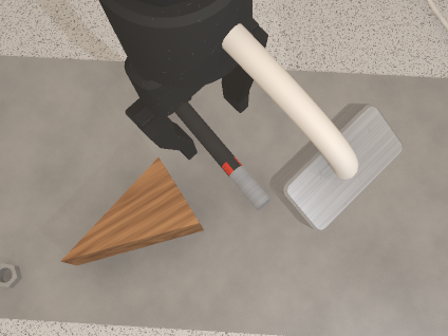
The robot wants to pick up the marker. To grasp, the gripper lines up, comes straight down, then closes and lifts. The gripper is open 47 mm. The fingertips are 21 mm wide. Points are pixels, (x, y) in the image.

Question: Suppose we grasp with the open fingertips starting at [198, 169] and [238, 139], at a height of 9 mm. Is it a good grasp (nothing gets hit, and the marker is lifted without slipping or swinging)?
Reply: Yes.
